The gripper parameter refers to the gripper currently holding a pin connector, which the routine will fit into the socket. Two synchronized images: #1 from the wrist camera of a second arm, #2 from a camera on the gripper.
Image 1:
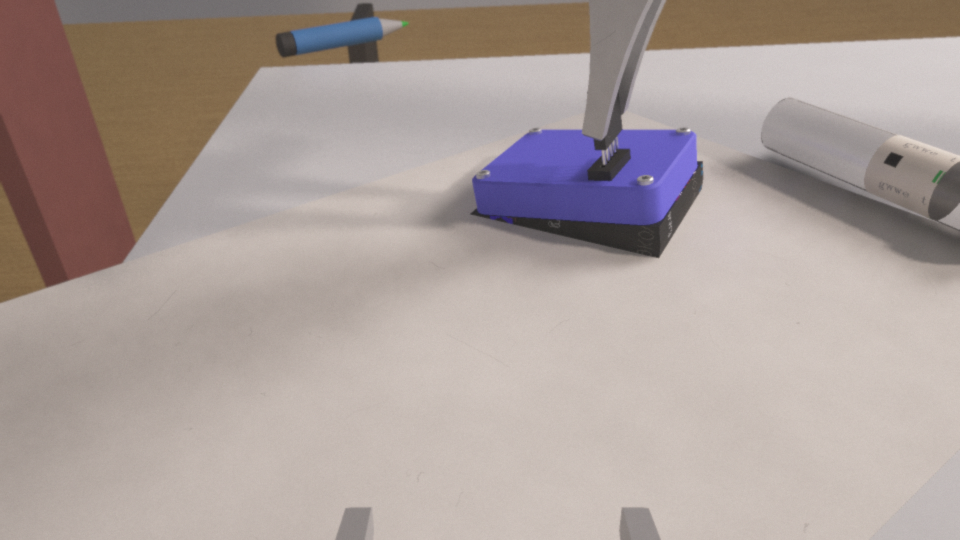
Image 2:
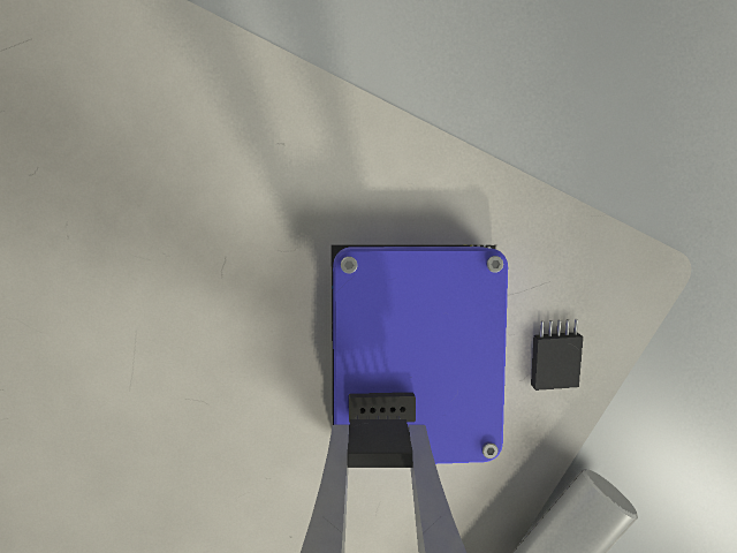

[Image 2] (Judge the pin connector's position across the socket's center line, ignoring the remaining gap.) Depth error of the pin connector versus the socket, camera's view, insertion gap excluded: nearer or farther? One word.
farther
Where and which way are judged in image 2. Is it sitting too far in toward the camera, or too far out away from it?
Too far out away from it
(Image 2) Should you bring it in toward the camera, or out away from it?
In toward the camera
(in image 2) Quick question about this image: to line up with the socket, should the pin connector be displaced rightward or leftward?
It should be displaced rightward.
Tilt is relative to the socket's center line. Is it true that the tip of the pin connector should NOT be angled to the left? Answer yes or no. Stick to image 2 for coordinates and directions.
no
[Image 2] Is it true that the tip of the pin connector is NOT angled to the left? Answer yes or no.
yes
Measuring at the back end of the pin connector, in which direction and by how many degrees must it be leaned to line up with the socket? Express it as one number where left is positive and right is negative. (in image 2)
-4°
